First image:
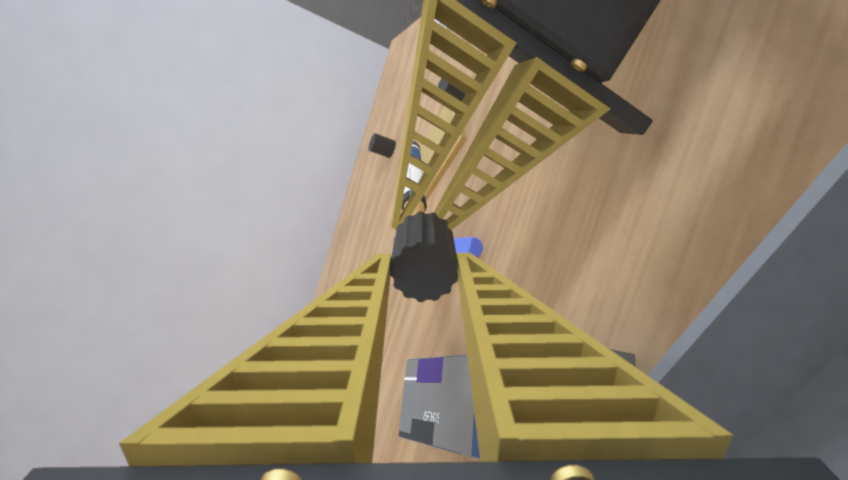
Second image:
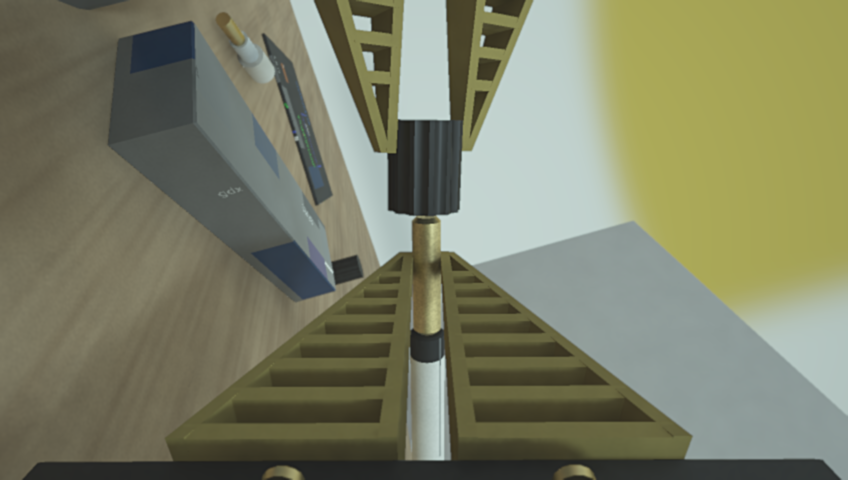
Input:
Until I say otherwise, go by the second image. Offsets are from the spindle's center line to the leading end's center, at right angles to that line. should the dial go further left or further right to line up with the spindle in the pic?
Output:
further right

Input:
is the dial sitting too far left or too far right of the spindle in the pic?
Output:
too far left

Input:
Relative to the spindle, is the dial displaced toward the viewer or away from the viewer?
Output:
Toward the viewer
